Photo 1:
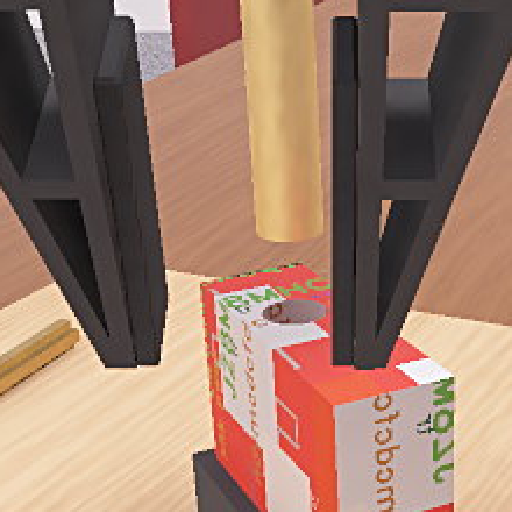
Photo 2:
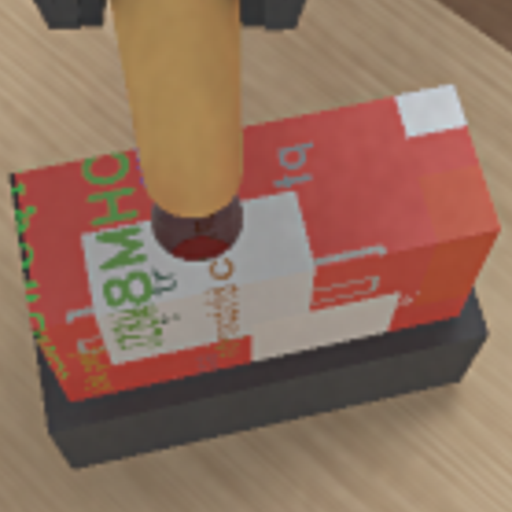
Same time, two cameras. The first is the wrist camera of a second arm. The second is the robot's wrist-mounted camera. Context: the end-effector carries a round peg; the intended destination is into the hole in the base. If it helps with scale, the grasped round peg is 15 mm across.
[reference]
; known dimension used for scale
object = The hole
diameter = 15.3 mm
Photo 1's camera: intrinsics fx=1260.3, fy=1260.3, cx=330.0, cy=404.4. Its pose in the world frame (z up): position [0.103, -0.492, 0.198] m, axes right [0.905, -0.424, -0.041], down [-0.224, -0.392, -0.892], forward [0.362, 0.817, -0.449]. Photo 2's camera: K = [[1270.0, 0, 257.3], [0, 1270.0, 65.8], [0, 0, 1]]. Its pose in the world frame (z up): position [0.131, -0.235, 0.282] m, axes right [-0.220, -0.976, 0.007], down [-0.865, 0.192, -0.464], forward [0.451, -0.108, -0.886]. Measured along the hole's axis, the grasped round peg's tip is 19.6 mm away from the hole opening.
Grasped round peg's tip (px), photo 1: (290, 230)
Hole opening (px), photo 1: (294, 311)
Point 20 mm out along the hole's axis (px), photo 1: (290, 228)
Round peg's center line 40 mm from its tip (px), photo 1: (279, 47)
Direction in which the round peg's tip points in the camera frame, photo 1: [0.04, 0.89, 0.45]
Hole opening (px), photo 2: (197, 217)
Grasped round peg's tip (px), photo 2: (192, 170)
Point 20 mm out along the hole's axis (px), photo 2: (192, 169)
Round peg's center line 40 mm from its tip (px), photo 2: (180, 43)
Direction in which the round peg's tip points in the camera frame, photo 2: [-0.01, 0.46, 0.89]
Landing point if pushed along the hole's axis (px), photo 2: (197, 217)
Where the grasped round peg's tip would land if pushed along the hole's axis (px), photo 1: (294, 311)
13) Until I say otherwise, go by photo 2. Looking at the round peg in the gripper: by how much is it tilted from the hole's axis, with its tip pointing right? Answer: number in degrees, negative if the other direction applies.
0
